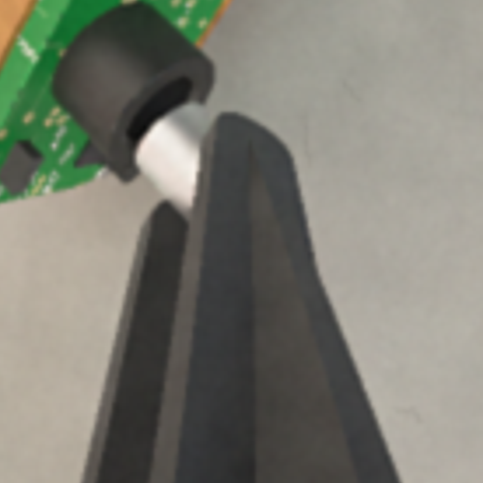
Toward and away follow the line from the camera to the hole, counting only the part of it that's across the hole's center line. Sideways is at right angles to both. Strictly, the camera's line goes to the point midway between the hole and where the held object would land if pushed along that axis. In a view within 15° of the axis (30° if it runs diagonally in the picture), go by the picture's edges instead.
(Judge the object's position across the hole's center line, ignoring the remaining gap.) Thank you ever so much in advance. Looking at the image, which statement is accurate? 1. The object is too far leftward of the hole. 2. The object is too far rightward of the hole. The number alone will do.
1
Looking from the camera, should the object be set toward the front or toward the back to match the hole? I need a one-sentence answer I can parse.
It should be set toward the back.
